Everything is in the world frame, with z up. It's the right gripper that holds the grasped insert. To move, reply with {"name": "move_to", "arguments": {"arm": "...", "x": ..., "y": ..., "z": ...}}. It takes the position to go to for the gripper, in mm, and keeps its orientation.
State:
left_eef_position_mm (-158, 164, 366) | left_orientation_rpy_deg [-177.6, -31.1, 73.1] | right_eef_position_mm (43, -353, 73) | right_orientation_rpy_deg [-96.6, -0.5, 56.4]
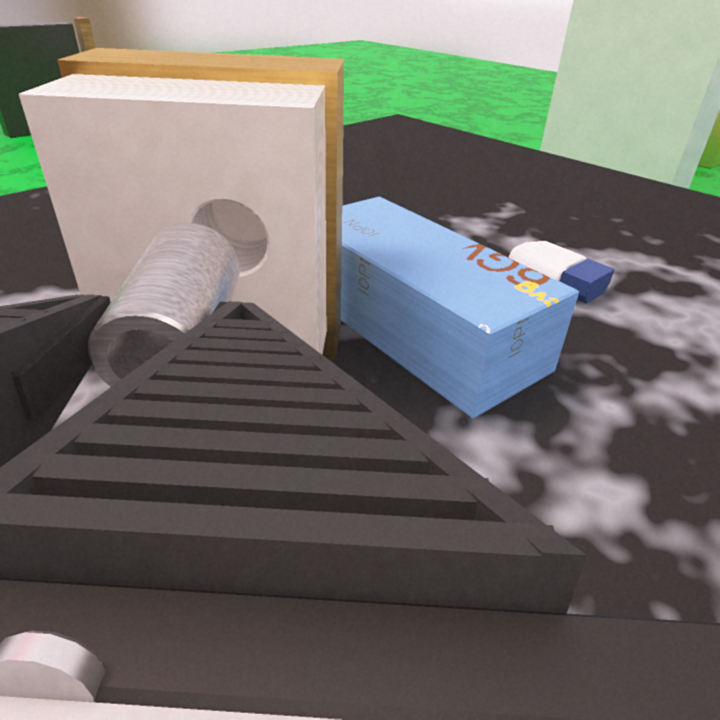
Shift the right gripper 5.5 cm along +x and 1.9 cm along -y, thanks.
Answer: {"name": "move_to", "arguments": {"arm": "right", "x": 98, "y": -372, "z": 73}}

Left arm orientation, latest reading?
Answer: [-177.6, -31.1, 73.1]
